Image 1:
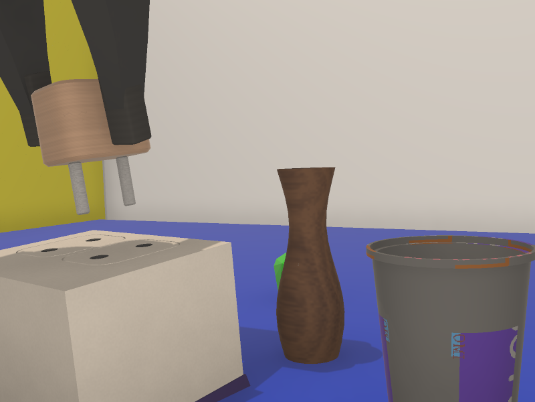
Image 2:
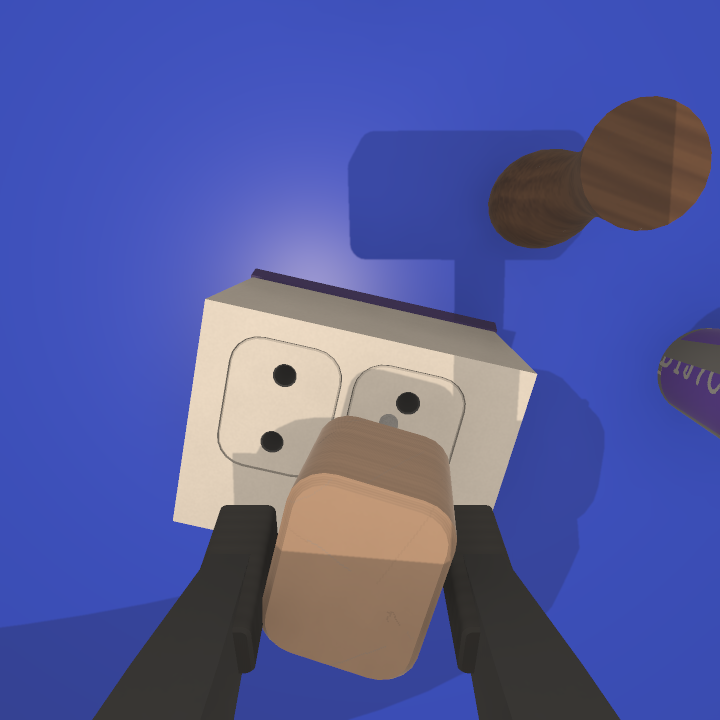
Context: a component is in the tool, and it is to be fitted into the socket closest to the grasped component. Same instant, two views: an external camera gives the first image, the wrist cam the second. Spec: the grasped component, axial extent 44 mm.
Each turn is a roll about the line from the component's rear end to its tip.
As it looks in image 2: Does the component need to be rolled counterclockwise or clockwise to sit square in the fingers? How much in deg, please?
counterclockwise, 14°
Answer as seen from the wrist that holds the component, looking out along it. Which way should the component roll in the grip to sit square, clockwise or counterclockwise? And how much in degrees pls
counterclockwise, 14°
